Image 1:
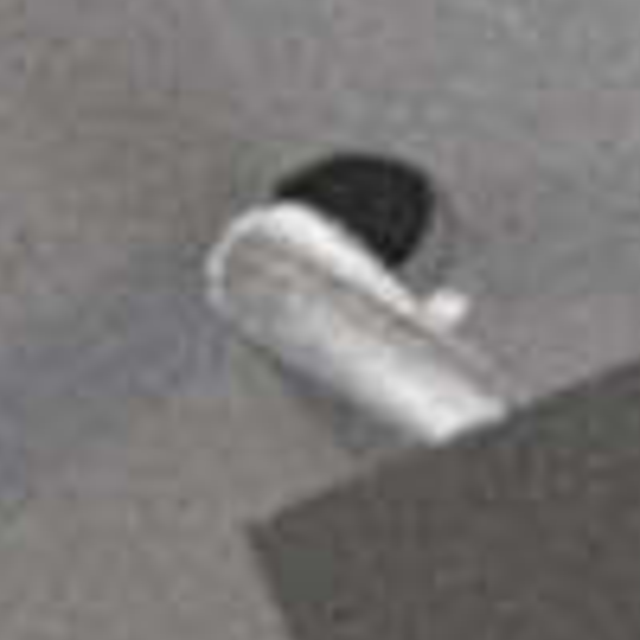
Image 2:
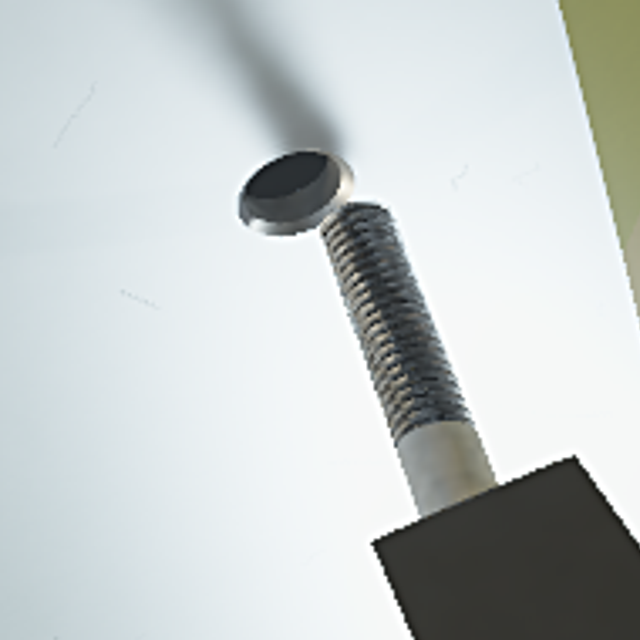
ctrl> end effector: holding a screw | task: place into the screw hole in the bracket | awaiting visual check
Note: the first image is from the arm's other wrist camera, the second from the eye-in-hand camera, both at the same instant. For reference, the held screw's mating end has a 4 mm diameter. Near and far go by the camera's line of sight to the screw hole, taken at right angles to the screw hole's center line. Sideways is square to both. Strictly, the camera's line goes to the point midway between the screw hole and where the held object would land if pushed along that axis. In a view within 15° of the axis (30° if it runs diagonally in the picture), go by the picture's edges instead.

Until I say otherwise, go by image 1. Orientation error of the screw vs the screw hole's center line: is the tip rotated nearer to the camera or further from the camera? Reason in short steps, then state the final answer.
If it were straight, the screw would be seen about 34° from end-on
It's seen about 29° from end-on
Its rear end leans 34 - 29 = 5° nearer to the camera, so its tip points further from the camera
=> further

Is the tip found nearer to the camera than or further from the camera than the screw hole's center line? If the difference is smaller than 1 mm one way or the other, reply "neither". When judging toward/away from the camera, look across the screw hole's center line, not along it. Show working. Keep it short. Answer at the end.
Image 1: tip at [282, 274], screw hole at [361, 253]
Image 2: tip at [355, 220], screw hole at [295, 194]
Let g be the gap along the axis, d the offset away from image 1's camera, and s the offset to the right in image 1
s ≈ -2.0 mm
In image 1 it looks -0.4 mm out along the axis: 0.56 g + 0.83 d + 0.01 s = -0.4
In image 2 it looks 2.5 mm out along the axis: 0.76 g - 0.65 d + 0.05 s = 2.5
Solving: g = 1.9 mm, d = -1.8 mm
=> nearer

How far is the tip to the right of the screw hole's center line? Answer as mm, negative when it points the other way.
-2.0

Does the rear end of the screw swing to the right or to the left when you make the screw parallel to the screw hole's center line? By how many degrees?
left, 7°
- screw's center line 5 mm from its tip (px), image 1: [356, 349]
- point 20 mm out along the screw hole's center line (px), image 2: [452, 505]
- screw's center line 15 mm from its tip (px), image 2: [449, 476]
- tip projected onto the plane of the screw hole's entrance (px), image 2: [342, 196]
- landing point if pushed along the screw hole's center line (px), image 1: [261, 238]

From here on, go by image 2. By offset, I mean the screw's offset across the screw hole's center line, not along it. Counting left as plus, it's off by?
-2.1 mm

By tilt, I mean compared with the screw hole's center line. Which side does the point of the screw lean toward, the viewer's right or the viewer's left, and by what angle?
The viewer's right, 6°
